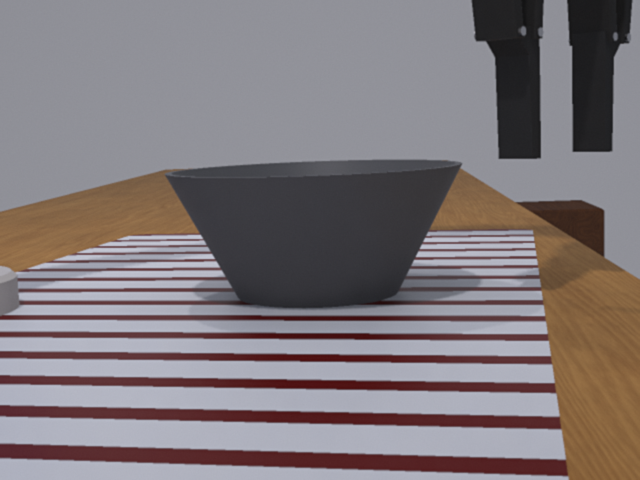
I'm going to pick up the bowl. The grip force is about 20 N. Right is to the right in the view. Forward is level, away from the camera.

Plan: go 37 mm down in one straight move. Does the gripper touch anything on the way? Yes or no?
No
